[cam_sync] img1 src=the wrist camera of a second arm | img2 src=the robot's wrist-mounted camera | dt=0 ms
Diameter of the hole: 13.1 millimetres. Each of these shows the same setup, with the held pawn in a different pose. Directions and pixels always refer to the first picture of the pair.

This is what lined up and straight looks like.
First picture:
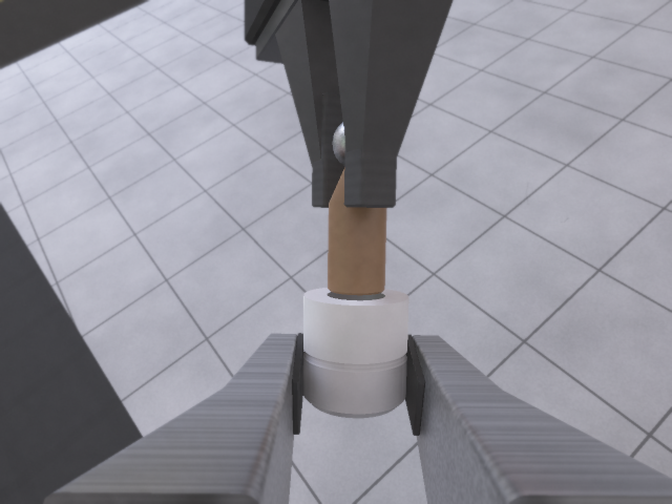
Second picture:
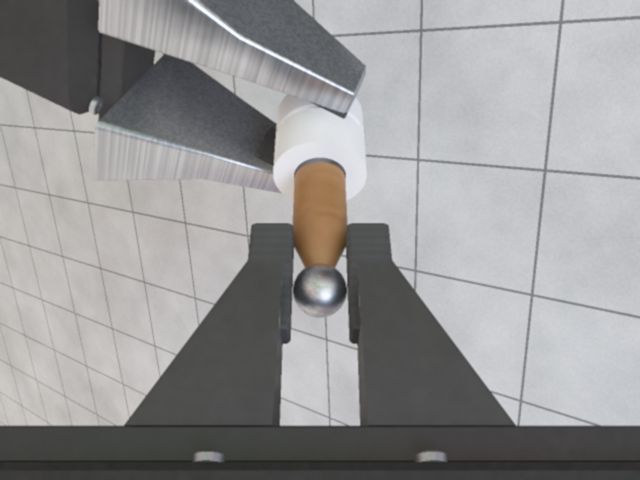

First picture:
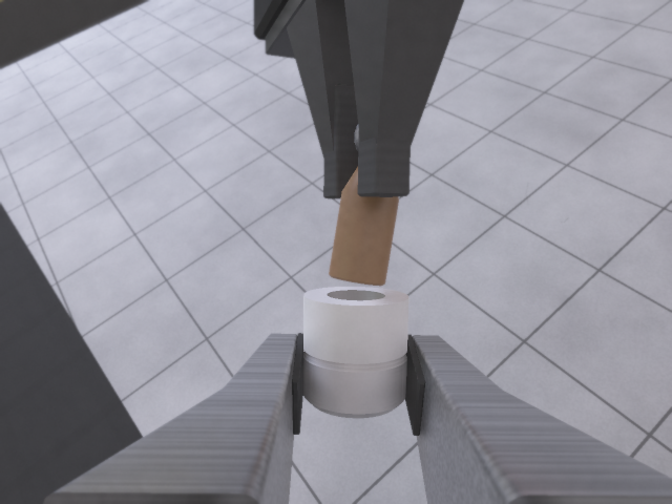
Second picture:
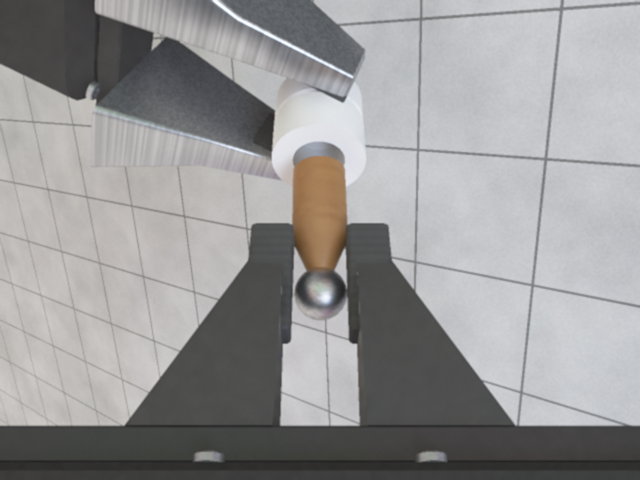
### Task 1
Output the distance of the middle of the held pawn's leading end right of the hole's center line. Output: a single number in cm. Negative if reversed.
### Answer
0.01
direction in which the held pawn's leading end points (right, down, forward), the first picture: [-0.16, 0.99, 0.02]

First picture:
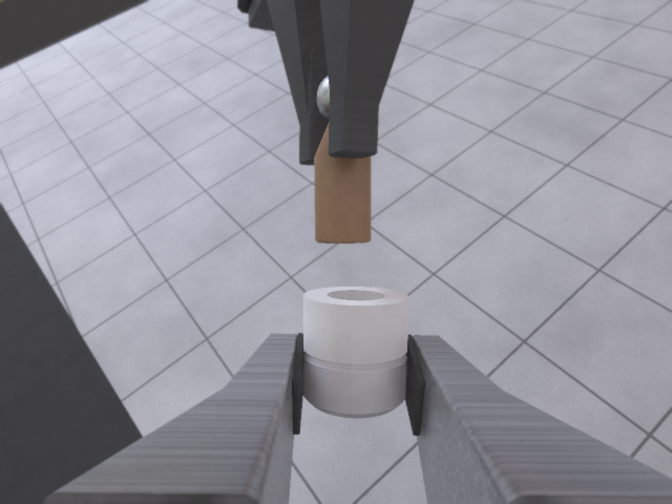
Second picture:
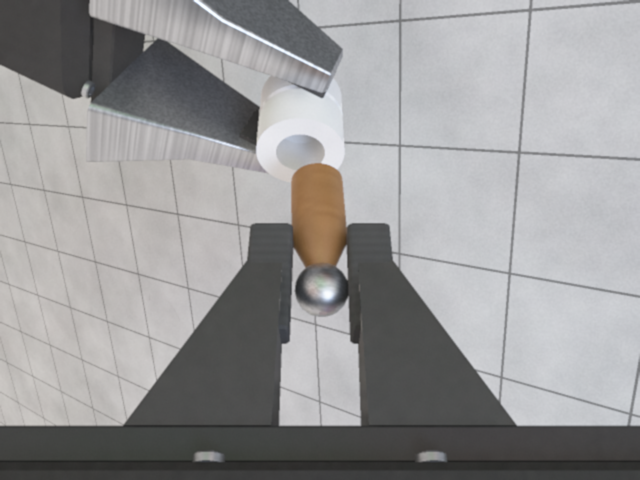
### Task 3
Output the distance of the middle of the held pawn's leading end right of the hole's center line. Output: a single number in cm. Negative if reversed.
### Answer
-0.31
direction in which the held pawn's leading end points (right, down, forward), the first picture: [0.01, 1.00, 0.07]

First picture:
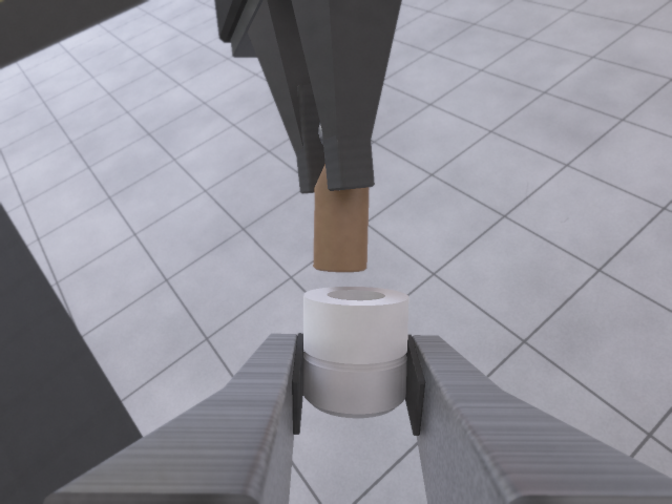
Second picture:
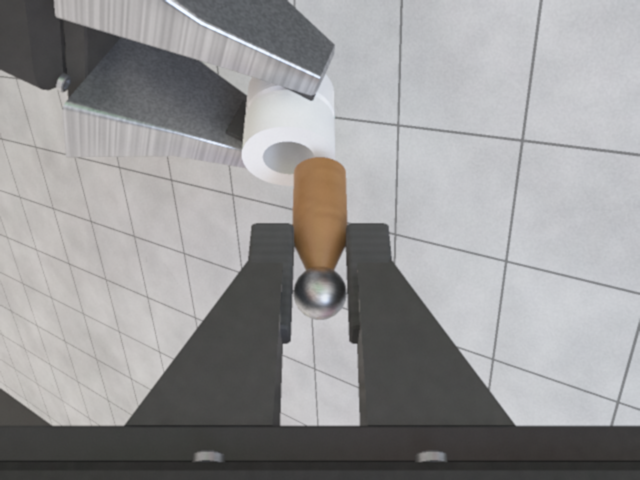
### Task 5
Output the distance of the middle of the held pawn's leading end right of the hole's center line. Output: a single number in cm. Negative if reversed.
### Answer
-0.38
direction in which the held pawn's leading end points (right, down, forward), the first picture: [-0.02, 1.00, 0.08]

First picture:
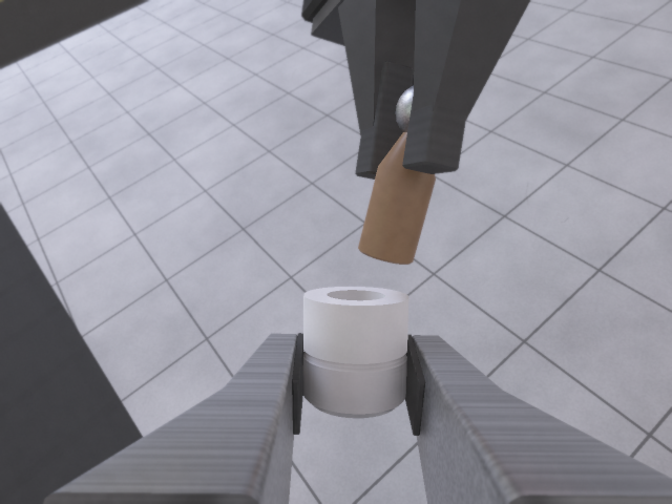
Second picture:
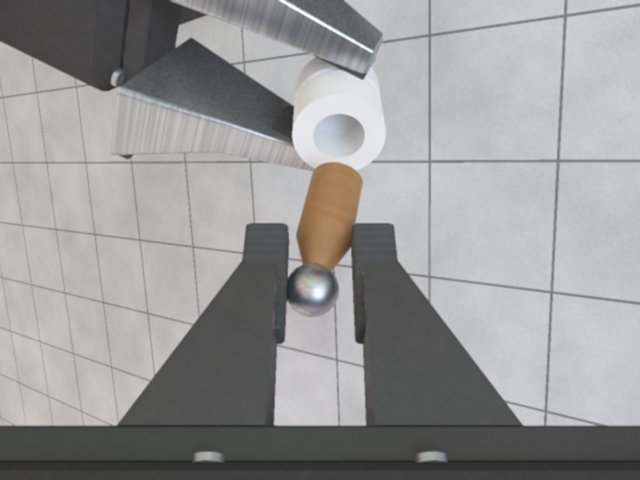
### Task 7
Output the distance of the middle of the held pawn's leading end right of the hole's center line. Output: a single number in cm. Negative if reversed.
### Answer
0.63
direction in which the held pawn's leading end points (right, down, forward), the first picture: [-0.23, 0.95, 0.20]
